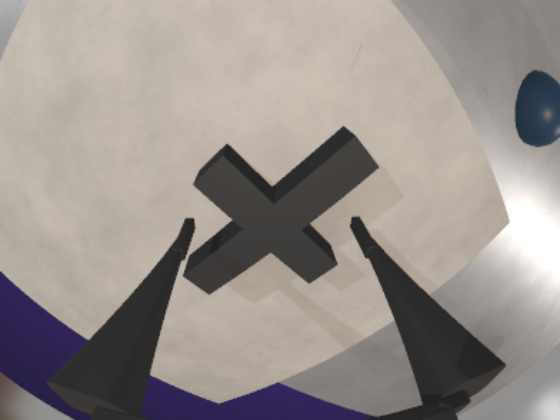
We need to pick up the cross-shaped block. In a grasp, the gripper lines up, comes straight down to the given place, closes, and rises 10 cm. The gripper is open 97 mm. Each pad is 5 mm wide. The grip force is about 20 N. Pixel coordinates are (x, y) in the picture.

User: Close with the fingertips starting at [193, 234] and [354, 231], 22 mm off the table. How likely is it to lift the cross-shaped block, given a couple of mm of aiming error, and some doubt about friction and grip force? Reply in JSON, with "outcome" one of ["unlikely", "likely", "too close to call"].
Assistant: {"outcome": "too close to call"}
